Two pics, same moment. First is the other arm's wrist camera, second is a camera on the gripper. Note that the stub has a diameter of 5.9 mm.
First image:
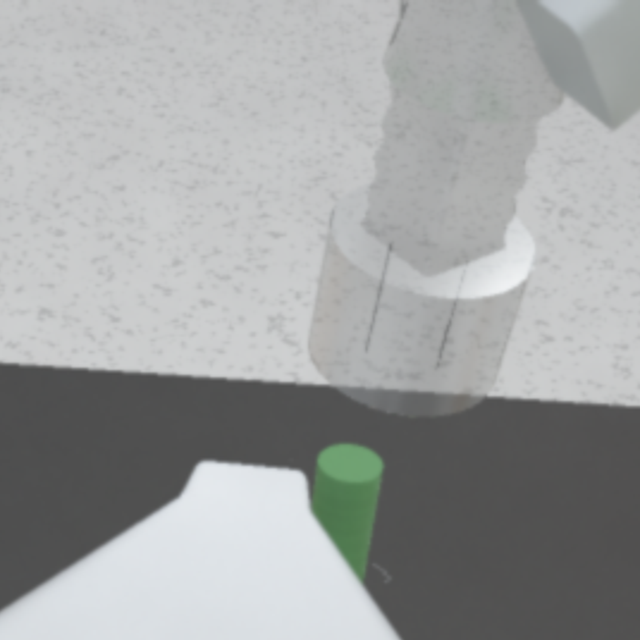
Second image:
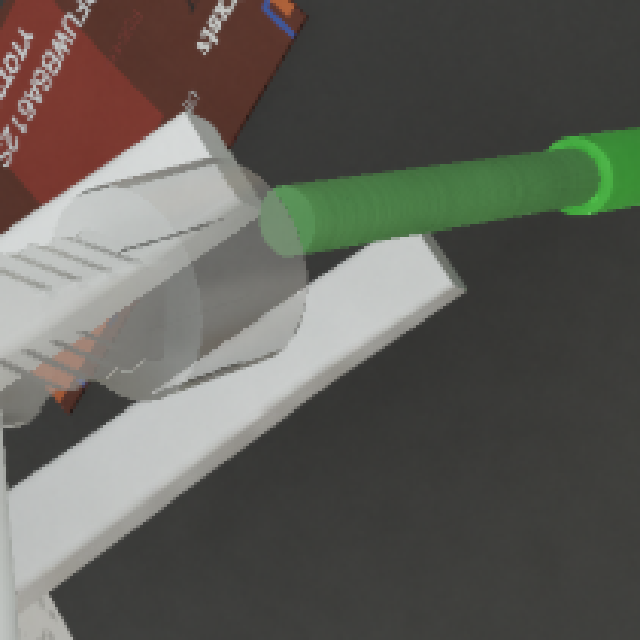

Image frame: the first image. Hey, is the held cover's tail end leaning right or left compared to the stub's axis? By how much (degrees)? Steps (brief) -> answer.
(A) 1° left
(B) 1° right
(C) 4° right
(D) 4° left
Leading end at (402, 355)
20 mm back along its center line: (458, 134)
If it were straight, that would be at (443, 118)
The difference has a component of 17.3 px right
At about 13.64 px/mm, that's 17.3 / 13.64 = 1.3 mm
Its tail end leans asin(1.3 / 20) = 4° that way, so its leading end points left
=> C
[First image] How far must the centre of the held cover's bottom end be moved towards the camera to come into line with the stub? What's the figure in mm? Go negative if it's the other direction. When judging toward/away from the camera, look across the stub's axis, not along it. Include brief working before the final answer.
The first image: leading end at (402, 355), stub at (350, 463)
The second image: leading end at (228, 259), stub at (286, 221)
Let g be the gap along the axis, d the offset away from the first image's camera, and s the offset to the right in the first image
s ≈ 3.0 mm
In the first image it looks 9.5 mm out along the axis: 0.82 g + 0.57 d - 0.01 s = 9.5
In the second image it looks 4.9 mm out along the axis: 0.63 g - 0.72 d - 0.29 s = 4.9
Solving: g = 10.7 mm, d = 1.3 mm
=> 1.3
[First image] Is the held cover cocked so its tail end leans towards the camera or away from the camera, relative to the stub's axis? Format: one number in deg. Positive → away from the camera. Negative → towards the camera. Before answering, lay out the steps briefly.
If it were straight, the held cover would be seen about 60° from end-on
It's seen about 54° from end-on
Its tail end leans 60 - 54 = 6° towards the camera, so its leading end points away from the camera
=> -6
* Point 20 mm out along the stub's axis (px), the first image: (381, 255)
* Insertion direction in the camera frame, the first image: [-0.07, 0.73, 0.68]
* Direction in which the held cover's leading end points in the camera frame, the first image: [-0.11, 0.64, 0.76]
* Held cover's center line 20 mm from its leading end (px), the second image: (37, 320)
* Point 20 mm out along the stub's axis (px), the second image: (121, 246)
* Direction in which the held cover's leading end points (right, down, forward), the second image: [0.78, -0.15, 0.61]
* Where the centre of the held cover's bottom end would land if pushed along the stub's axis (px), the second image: (313, 245)
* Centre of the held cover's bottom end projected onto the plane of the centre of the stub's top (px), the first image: (384, 460)
